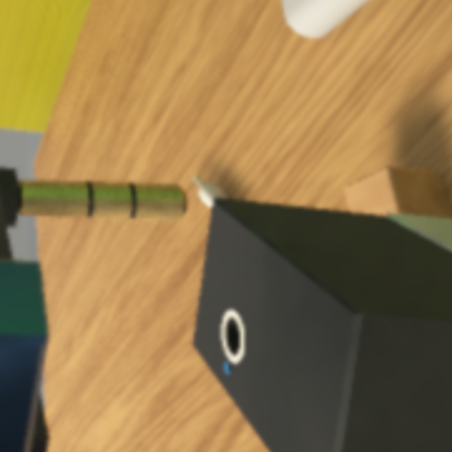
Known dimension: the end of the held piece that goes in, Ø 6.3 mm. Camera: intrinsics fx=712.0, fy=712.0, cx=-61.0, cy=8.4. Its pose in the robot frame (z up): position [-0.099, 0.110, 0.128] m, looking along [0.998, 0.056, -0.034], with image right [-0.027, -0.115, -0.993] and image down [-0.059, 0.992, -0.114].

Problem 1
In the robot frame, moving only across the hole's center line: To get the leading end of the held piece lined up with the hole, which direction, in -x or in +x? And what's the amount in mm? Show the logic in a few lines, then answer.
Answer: Move down in the image ≈ 22.5 mm, along [-0.36, 0.93, 0.00]
Move away from the camera ≈ 14.6 mm, along [0.93, 0.36, 0.00]
x: 22.5 × -0.36 + 14.6 × 0.93 = 5.5 mm
Final answer: +x, 5.5 mm
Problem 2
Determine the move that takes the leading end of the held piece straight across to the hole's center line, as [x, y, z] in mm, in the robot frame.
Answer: [5.4, 26.2, 0.0]
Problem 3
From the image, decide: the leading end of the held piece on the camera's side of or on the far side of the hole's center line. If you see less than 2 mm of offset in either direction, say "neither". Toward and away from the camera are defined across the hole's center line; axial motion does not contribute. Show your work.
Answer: Tip at (183, 201), hole at (233, 336)
Gap along the axis ≈ 15.3 mm
Pushed straight in, it lands at (266, 210)
Its miss has a component of 38.2 px towards the camera
Scale that way ≈ 2.62 px/mm
Offset = 38.2 / 2.62 = 14.6 mm
Final answer: Camera's side
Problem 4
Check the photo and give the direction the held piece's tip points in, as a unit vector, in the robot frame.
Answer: [-0.04, -0.09, -1.00]
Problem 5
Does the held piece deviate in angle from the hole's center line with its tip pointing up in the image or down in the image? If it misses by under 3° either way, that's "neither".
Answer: Up
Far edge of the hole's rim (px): (224, 333)
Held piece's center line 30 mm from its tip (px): (15, 197)
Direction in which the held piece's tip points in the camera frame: [1.00, 0.02, -0.01]
